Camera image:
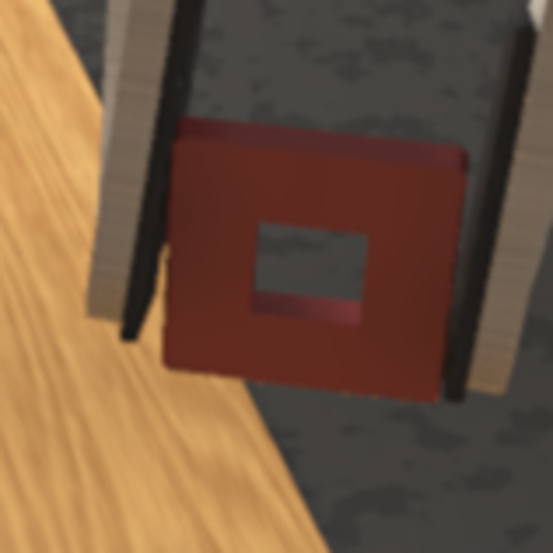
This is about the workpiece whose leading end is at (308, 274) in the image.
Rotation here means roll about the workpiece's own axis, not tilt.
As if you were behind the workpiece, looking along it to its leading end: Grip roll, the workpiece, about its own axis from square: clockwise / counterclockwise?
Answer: Clockwise
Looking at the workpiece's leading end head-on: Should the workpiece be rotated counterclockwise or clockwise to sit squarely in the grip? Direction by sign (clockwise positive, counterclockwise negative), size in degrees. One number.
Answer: 4.5
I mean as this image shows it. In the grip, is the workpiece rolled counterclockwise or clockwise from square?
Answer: Counterclockwise
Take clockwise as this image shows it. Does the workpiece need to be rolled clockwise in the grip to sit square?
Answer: Yes
